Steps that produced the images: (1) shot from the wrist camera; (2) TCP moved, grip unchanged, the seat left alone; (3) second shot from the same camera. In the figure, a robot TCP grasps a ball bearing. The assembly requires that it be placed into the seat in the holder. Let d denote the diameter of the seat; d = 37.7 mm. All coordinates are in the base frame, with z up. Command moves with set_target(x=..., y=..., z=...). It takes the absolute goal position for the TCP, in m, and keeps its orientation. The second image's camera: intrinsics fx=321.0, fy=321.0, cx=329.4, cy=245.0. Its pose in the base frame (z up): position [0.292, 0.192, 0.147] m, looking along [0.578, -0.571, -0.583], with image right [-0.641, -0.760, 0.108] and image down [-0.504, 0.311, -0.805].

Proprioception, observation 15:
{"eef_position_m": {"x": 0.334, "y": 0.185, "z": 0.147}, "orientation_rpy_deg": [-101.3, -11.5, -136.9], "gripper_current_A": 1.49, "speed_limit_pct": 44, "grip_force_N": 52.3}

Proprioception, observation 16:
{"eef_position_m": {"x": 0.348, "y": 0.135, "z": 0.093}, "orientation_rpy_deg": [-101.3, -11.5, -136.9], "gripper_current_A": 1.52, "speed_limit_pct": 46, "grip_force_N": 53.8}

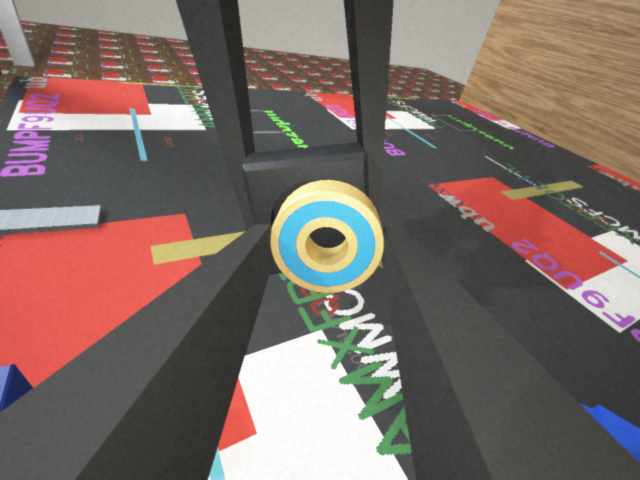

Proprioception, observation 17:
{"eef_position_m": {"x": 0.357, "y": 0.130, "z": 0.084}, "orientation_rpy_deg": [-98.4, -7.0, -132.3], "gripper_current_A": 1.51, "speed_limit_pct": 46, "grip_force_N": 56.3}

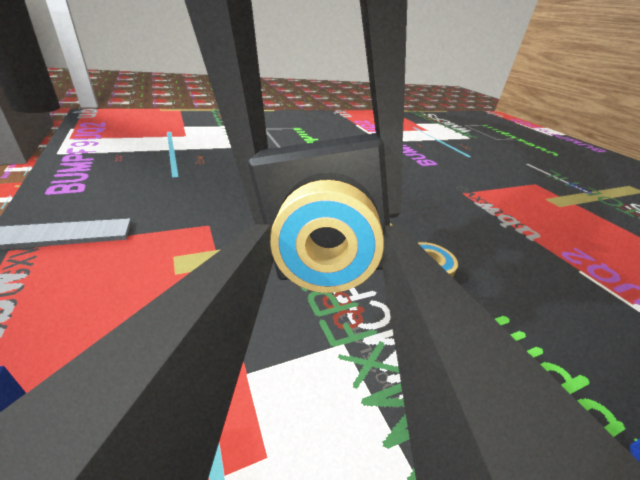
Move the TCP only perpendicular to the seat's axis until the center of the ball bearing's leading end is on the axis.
set_target(x=0.357, y=0.130, z=0.084)
